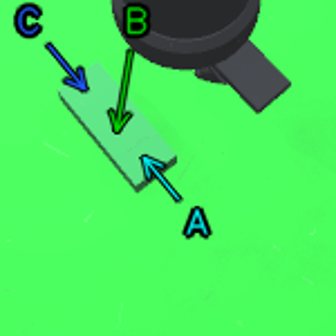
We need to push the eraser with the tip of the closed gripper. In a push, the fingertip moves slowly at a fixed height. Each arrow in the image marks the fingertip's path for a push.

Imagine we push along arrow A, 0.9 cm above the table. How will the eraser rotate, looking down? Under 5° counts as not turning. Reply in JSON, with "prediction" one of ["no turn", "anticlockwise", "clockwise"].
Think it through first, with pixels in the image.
The push goes from (178, 199) to (144, 157).
In the image, it goes mostly up.
The center of mass is at (117, 126).
The push's line passes through the center of mass.
Pushing up, through the center of mass, slides it with almost no turn.
Answer: {"prediction": "no turn"}
